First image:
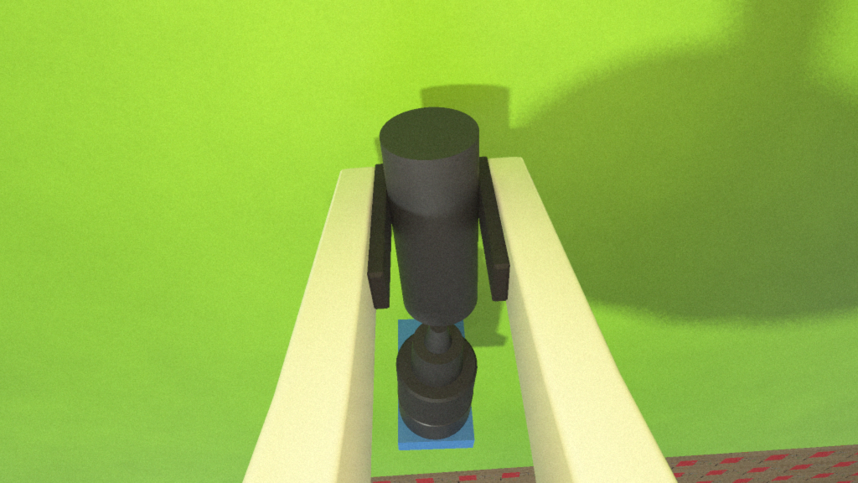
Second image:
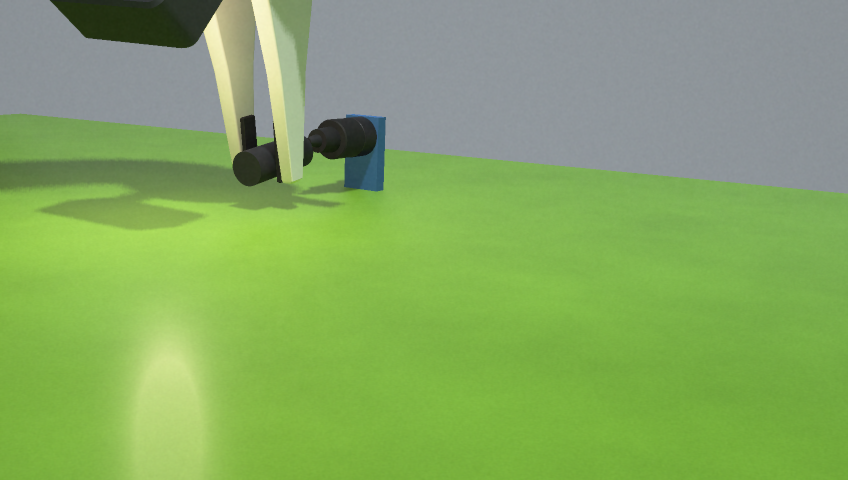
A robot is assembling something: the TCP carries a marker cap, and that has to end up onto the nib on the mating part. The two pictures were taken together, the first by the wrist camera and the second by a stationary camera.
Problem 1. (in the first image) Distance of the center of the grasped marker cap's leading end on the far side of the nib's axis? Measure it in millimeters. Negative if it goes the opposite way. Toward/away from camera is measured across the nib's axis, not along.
3.5
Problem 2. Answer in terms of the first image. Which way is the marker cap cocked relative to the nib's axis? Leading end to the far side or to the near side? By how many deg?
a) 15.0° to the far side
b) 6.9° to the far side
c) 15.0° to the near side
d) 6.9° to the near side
d
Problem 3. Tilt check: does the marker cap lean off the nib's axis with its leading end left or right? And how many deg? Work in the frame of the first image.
Right, 4.5°
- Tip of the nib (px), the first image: [438, 325]
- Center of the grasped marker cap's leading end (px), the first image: [440, 297]
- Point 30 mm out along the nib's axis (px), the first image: [443, 232]
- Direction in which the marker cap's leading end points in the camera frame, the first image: [0.06, 0.73, 0.68]
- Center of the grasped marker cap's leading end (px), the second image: [299, 150]
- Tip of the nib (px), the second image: [307, 141]
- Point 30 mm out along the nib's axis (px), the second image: [264, 146]
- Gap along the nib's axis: 5.3 mm
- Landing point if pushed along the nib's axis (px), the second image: [307, 149]
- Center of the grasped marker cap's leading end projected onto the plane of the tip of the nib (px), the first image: [439, 310]
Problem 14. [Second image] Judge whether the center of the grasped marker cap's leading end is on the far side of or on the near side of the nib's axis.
Far side
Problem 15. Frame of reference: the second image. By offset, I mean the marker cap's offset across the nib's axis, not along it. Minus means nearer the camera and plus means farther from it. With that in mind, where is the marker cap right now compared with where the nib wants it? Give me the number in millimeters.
+1.0 mm
